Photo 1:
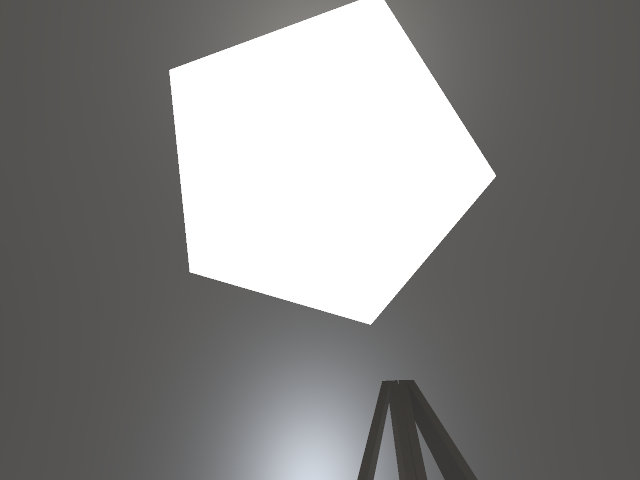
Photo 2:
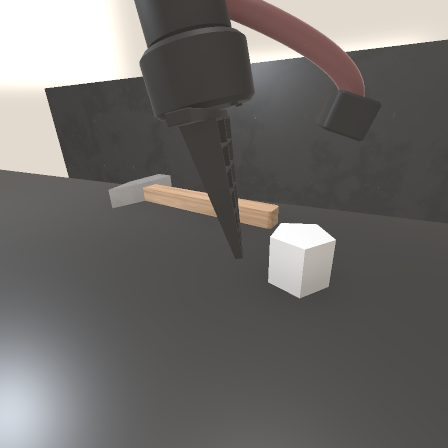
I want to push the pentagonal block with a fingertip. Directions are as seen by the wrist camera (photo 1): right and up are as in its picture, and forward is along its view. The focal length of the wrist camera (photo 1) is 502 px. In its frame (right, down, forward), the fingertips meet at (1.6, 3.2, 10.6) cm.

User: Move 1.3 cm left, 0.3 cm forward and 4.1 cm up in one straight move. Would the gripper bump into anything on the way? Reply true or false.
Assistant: true
